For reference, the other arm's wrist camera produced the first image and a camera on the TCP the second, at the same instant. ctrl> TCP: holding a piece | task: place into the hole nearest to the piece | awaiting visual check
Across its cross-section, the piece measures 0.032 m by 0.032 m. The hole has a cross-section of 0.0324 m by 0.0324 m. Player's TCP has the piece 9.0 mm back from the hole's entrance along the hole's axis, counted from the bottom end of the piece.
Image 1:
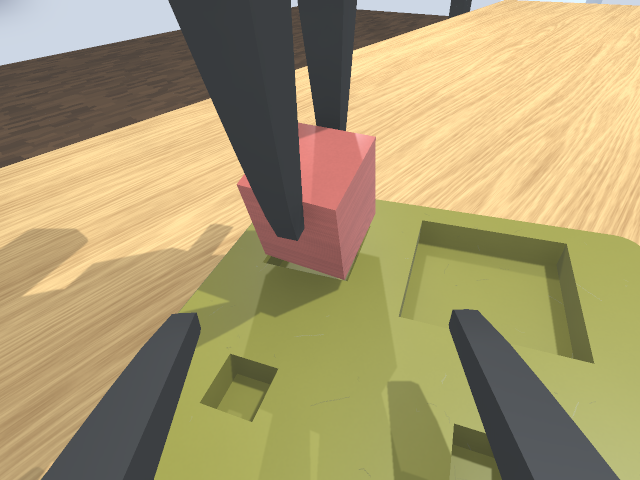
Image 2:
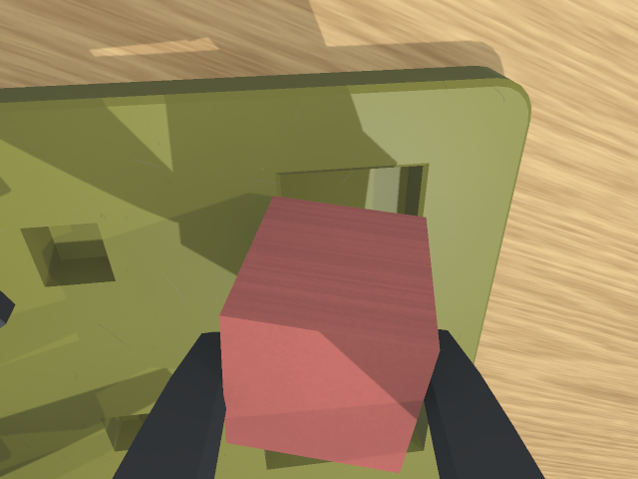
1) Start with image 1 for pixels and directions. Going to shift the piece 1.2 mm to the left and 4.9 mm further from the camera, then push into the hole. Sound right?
No. Swing the piece's rear end 5° to the right and 14° further from the camera, pivoting on its leading end. Roll it 6° anticlockwise, as seen from its rear end. Then make that move, and slide it straight in.
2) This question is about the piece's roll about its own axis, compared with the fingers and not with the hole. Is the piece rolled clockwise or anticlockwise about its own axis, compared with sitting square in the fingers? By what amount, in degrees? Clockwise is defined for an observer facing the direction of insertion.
clockwise, 6°
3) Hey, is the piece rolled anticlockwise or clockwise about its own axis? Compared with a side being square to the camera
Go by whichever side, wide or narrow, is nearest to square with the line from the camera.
clockwise
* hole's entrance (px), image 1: [319, 243]
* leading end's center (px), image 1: [321, 233]
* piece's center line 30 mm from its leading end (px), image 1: [310, 175]
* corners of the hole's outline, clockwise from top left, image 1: [297, 214], [367, 227], [345, 278], [265, 261]
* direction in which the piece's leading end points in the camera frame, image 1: [0.12, 0.60, 0.80]
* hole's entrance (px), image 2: [351, 233]
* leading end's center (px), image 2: [340, 267]
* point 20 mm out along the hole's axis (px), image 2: [369, 285]
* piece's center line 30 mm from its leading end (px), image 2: [323, 370]
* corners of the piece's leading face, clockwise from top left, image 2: [273, 195], [426, 217], [398, 328], [269, 308]
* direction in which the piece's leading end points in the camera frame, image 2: [0.13, -0.55, 0.82]
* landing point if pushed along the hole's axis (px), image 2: [334, 245]
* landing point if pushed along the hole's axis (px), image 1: [322, 251]
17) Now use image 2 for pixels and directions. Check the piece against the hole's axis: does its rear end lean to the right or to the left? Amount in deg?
left, 14°
